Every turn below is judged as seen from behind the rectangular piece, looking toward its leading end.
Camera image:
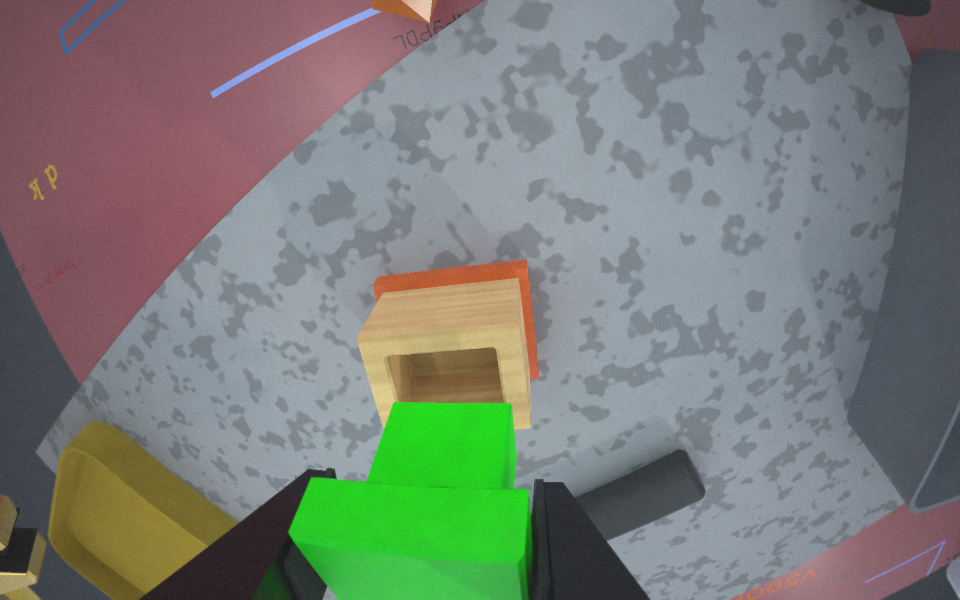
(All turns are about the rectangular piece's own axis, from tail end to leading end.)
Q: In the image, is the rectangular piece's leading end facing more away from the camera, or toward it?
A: Away
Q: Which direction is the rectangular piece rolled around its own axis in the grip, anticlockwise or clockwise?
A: Anticlockwise
